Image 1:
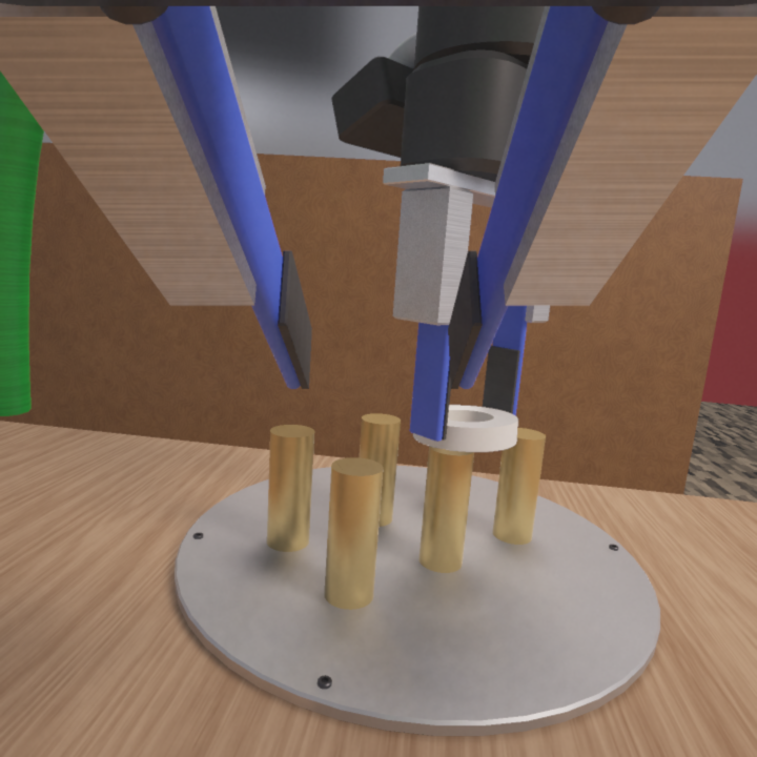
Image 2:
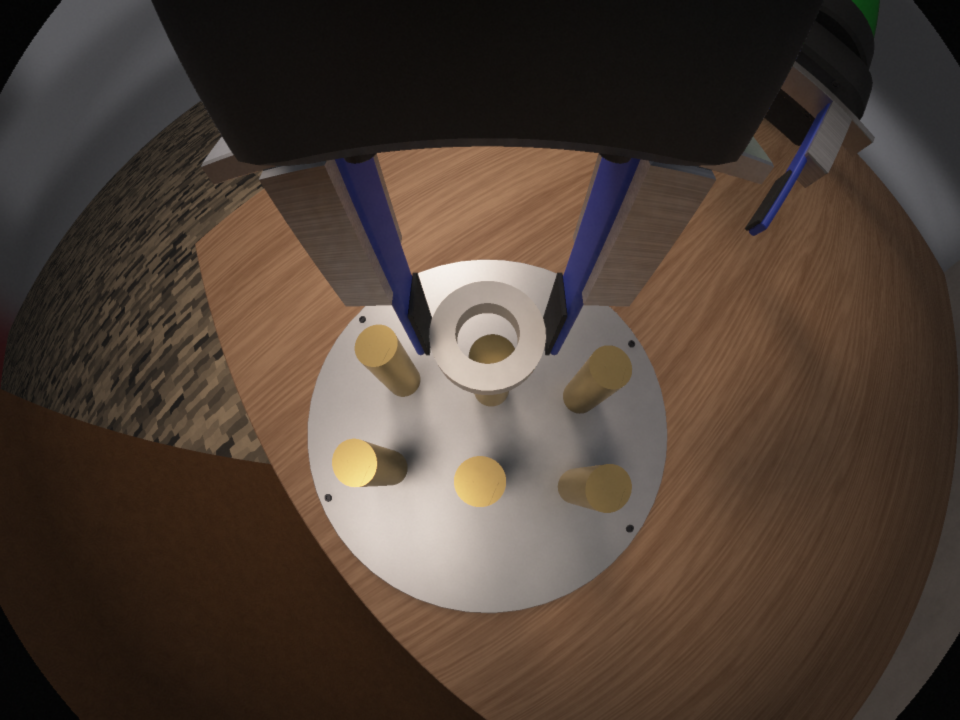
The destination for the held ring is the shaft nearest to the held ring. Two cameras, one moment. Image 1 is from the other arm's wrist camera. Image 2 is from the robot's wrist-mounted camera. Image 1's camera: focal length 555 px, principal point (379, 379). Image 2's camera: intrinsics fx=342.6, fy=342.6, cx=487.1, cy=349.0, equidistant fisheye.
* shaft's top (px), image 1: (451, 447)
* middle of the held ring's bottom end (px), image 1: (464, 438)
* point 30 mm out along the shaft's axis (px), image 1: (457, 386)
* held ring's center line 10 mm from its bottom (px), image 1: (465, 417)
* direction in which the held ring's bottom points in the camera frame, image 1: [-0.02, 0.99, 0.15]
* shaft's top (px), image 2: (492, 356)
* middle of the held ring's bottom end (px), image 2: (487, 341)
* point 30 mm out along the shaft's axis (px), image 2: (493, 328)
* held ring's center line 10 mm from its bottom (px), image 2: (487, 333)
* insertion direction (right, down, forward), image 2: [0.00, 0.36, 0.93]
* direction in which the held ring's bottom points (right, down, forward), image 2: [0.00, 0.30, 0.95]
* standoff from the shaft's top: 6 mm
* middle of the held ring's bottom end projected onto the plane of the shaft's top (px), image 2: (487, 346)
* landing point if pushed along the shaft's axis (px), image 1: (462, 449)
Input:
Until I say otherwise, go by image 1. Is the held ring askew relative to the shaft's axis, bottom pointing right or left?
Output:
right
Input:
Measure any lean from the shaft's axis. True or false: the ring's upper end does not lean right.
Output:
true
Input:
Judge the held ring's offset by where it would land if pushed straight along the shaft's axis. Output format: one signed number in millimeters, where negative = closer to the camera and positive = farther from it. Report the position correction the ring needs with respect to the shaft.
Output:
1
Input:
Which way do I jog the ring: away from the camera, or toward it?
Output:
away
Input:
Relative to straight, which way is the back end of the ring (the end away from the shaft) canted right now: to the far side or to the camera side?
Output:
Far side
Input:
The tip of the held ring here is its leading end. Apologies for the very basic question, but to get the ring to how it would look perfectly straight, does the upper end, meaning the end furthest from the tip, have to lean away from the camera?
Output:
No
